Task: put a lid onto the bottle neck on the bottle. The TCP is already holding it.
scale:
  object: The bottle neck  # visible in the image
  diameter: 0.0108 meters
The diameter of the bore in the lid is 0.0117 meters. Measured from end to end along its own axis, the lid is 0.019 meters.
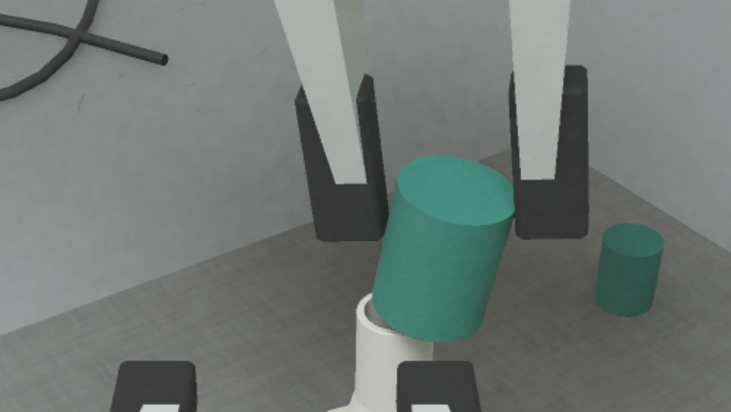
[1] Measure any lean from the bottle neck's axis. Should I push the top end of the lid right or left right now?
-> Left
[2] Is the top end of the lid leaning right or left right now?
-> Right
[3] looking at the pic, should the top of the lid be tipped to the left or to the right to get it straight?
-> left
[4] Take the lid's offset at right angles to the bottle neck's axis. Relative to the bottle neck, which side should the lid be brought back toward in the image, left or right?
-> Left
